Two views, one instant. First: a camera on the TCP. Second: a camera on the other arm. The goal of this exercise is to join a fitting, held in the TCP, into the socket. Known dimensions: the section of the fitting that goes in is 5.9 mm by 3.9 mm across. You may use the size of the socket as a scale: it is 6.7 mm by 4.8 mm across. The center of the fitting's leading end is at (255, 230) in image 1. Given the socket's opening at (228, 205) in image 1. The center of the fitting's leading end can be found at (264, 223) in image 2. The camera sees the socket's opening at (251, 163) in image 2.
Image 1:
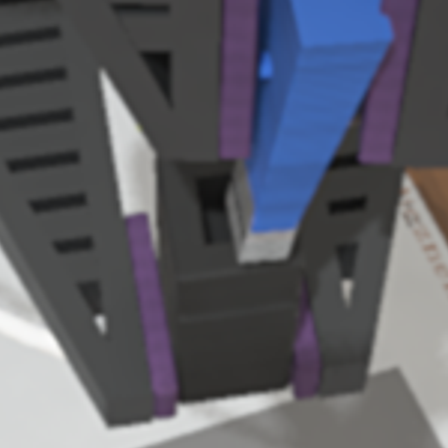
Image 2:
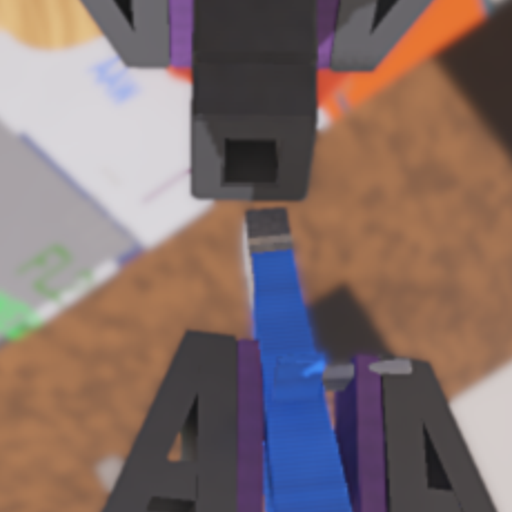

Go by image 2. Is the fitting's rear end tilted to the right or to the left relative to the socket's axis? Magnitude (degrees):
7° right
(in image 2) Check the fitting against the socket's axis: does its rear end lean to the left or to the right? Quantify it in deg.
7° right
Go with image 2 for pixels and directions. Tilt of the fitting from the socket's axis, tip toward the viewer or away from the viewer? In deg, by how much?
1° toward
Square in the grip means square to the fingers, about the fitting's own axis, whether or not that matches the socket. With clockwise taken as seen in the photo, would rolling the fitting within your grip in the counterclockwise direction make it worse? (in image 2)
Yes
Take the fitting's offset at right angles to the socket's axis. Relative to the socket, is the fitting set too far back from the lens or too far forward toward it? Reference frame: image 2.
Too far back from the lens, 4.9 mm.
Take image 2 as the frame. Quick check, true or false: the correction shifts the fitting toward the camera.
True
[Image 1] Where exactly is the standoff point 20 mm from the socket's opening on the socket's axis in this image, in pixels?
(235, 49)
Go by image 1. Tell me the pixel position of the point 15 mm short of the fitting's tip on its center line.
(289, 116)
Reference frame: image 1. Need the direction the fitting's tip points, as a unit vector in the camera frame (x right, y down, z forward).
[-0.07, 0.35, 0.93]
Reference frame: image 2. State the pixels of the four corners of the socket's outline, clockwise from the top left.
(225, 140), (280, 141), (276, 185), (223, 184)
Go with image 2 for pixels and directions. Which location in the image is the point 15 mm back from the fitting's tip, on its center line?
(285, 372)
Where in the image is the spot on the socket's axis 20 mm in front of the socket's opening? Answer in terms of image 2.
(249, 366)
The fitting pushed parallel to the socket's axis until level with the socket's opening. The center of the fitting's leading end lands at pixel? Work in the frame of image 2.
(264, 194)
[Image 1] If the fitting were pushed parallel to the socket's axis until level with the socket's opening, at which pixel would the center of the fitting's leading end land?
(254, 251)
